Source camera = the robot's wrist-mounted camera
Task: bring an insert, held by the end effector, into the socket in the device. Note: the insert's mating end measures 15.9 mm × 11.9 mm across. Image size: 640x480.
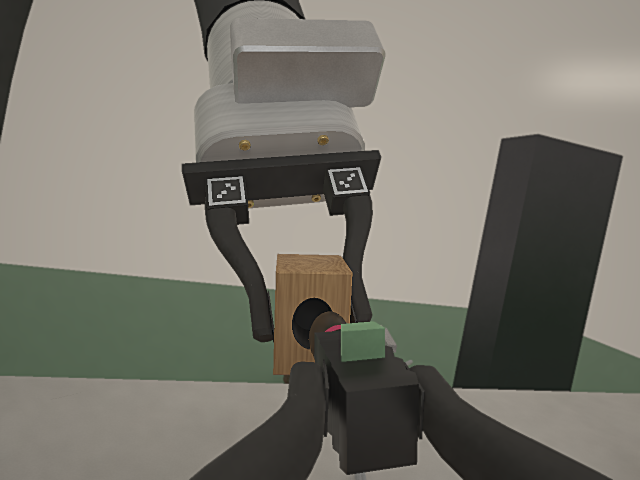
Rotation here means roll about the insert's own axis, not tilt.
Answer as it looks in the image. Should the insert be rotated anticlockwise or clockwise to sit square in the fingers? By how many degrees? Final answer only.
clockwise, 3.1 degrees
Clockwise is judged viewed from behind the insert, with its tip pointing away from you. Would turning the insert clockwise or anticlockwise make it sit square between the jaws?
clockwise
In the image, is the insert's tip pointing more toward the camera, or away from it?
away
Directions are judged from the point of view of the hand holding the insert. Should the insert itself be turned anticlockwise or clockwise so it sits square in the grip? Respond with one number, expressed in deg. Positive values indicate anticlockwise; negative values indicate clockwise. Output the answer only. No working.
-3.1
